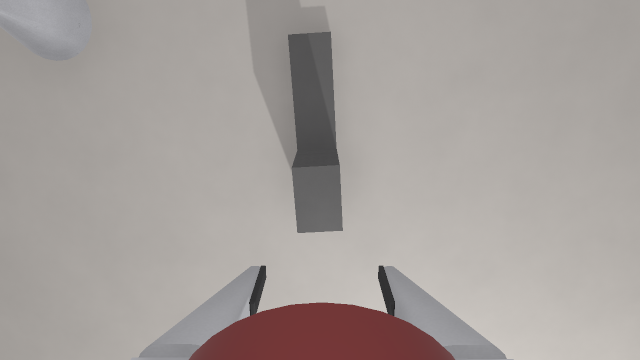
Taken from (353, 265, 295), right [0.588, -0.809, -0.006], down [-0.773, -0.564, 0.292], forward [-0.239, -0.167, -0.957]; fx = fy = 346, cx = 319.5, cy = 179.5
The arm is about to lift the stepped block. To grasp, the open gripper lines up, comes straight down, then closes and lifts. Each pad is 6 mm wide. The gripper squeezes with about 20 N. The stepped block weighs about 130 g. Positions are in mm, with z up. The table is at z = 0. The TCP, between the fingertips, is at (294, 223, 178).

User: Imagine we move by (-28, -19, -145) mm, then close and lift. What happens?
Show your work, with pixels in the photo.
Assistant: Open fingertips: (293, 211) and (346, 211)
Their height above the table: 34 mm
Way in: clear.
The fingers overlap it by 34 mm from their tips.
Width at the pads: 32 mm
Once gripped, the pads press on it head-on.
Weight: about 130 g
Center of mass: (317, 163), 40 mm horizontally from the middle of where it's gripped
The pads can hold that.
Answer: It's held firmly, and lifts cleanly.
